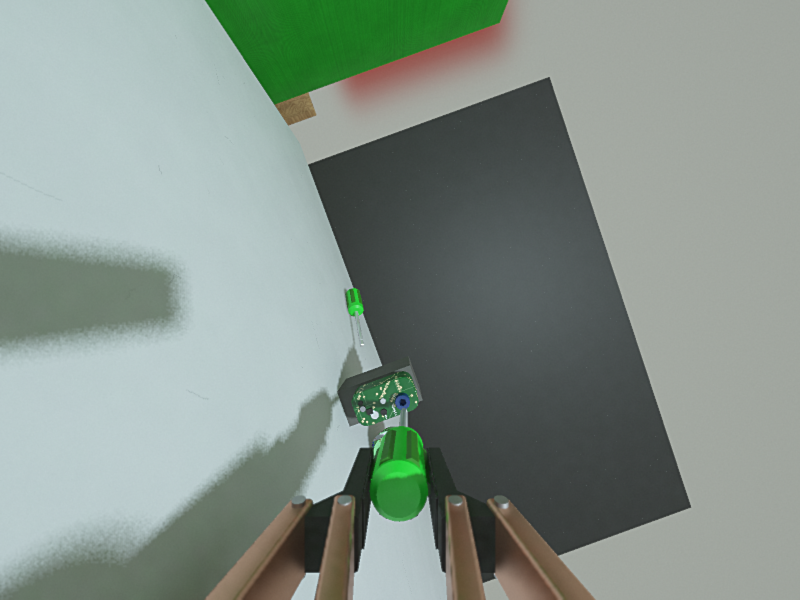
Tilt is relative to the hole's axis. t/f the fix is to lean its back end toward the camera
false

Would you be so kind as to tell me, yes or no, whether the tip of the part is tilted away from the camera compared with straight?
Yes

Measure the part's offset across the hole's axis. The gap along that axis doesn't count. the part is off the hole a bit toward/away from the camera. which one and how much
away, 3 mm

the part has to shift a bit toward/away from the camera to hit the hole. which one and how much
toward, 3 mm

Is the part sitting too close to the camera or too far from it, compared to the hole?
Too far

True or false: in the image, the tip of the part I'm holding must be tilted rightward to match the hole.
False

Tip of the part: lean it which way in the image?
Left

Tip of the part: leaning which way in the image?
Right
